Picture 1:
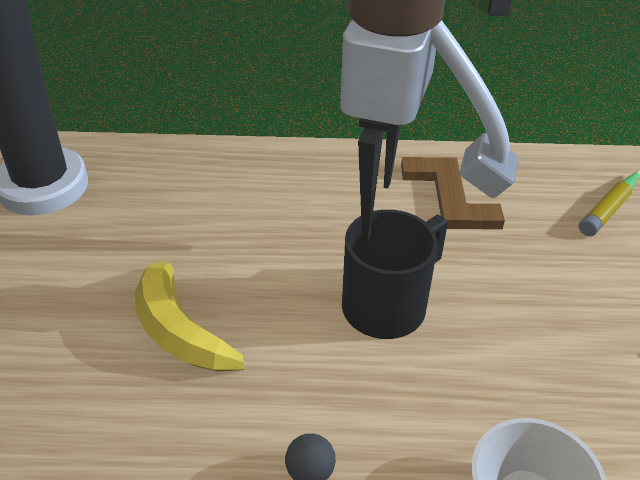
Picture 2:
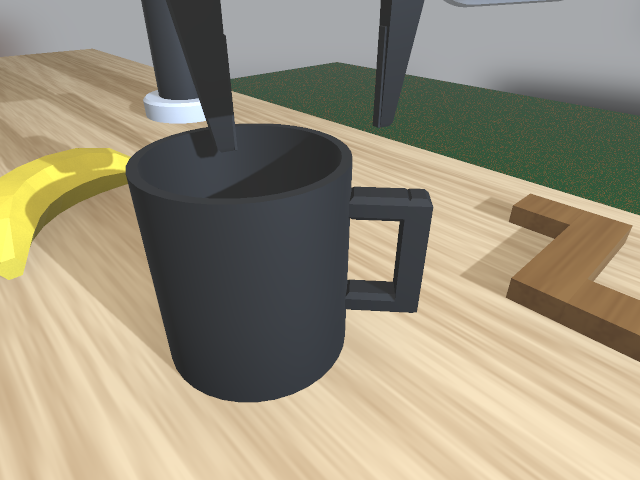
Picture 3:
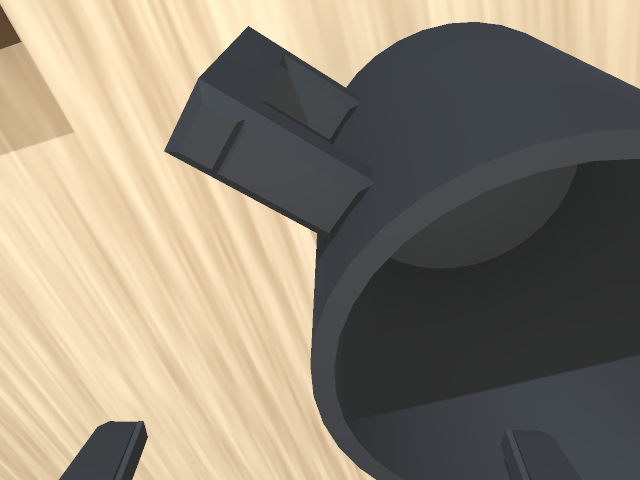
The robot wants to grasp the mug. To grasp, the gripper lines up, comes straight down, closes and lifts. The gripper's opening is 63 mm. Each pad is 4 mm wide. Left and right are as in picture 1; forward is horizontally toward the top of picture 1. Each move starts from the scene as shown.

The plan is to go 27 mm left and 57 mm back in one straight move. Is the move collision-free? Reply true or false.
false

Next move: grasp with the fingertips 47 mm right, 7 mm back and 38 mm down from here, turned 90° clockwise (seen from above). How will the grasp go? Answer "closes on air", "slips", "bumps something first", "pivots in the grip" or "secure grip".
pivots in the grip

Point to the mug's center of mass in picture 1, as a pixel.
[391, 275]

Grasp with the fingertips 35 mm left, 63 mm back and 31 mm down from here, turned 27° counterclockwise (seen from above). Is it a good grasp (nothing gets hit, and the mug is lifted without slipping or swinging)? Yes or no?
No

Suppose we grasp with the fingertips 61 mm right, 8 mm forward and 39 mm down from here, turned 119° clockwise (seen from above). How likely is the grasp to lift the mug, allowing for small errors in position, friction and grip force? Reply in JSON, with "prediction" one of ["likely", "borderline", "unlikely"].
{"prediction": "unlikely"}

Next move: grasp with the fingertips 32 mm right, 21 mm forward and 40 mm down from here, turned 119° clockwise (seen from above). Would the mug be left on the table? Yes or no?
Yes

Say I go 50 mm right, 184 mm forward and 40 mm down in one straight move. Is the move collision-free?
No.

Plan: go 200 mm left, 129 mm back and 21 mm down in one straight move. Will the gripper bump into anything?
Yes
